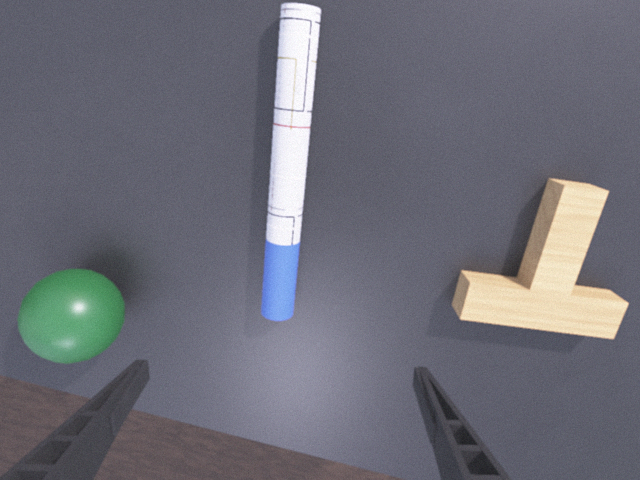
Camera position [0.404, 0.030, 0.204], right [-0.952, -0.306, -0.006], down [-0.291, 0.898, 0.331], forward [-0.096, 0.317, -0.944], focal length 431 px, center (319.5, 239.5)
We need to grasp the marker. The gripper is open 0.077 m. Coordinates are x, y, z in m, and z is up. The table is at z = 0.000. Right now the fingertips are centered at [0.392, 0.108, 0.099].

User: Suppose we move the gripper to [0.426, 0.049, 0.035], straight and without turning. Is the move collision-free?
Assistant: Yes.
